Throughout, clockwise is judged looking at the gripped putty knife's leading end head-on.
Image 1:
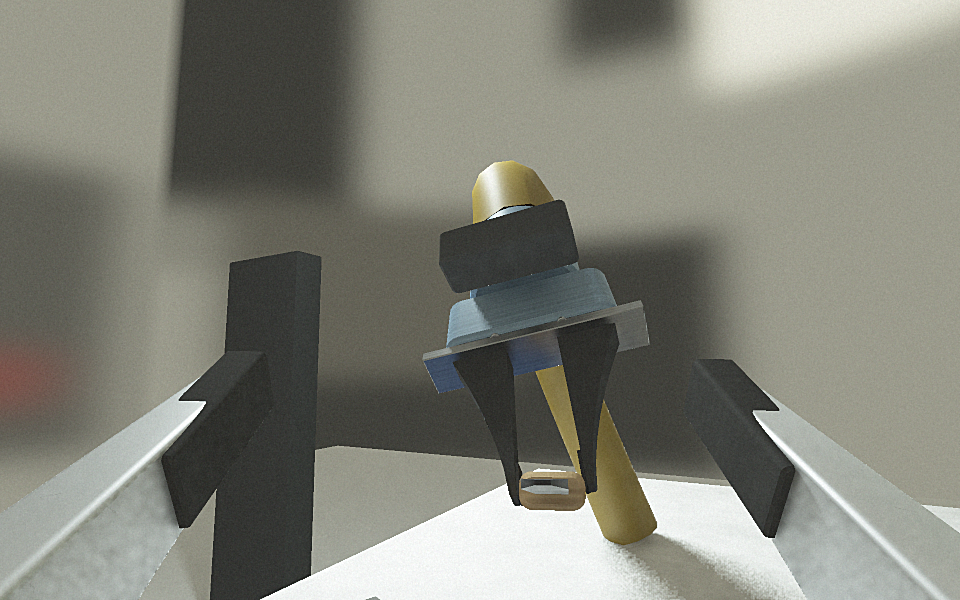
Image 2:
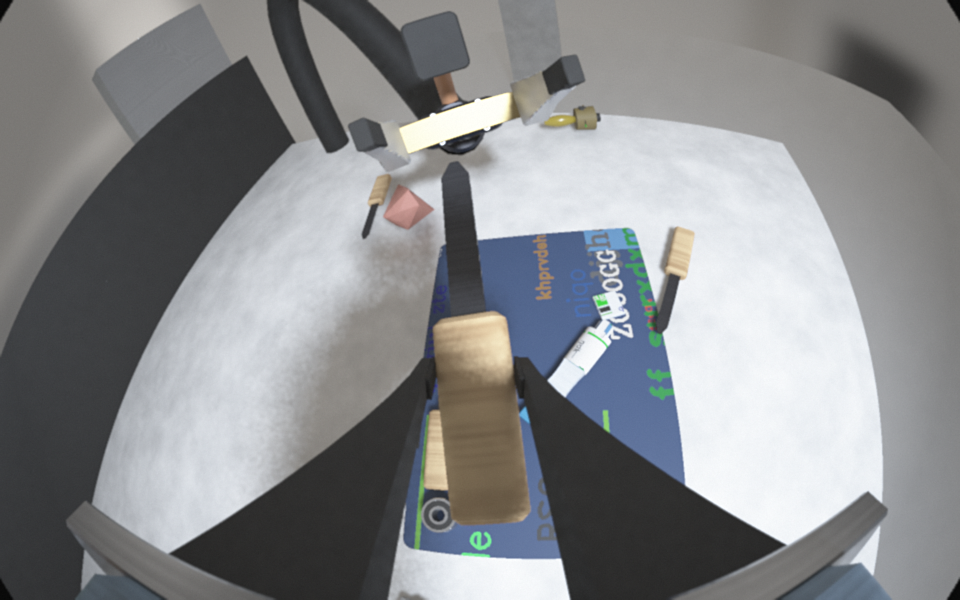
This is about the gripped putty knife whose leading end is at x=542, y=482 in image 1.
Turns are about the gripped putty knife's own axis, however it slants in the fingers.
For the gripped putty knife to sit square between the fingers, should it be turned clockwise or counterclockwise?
counterclockwise
